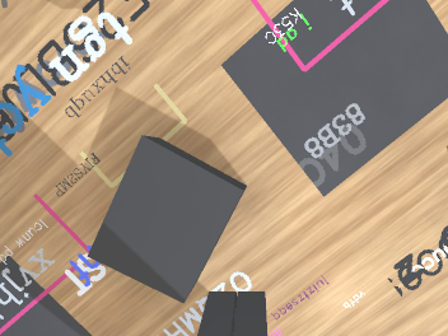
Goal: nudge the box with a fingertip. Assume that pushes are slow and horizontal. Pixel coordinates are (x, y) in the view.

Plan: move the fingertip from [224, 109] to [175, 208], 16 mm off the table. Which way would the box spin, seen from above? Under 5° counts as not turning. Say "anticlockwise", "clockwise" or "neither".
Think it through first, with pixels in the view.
In the view, it goes mostly down.
The center of mass is at [171, 219].
The push's line passes through the center of mass.
Pushing down, through the center of mass, slides it with almost no turn.
Answer: neither
